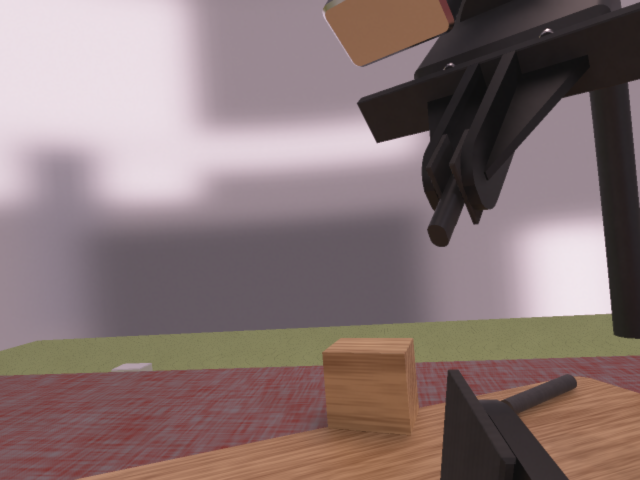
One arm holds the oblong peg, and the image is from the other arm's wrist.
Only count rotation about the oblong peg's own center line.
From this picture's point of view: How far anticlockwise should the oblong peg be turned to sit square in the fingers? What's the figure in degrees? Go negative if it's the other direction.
+6
